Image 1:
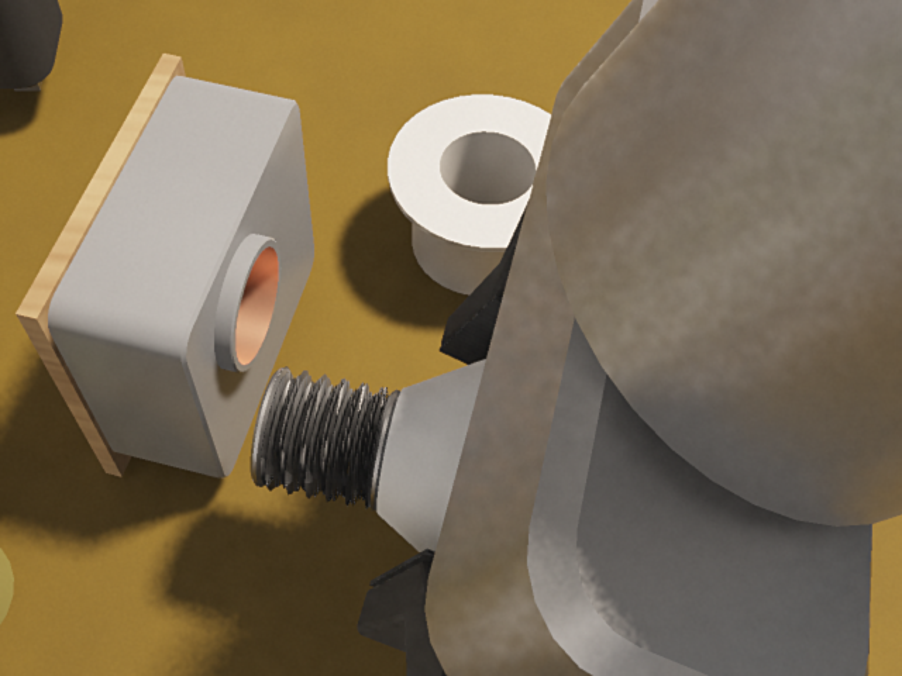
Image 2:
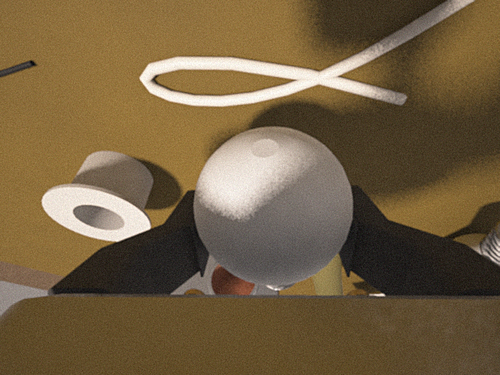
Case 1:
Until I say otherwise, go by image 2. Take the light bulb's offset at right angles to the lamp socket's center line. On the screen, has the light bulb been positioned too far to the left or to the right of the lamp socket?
It has been positioned too far to the right.

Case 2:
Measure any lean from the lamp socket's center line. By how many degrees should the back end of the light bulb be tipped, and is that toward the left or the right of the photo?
3°, toward the right.
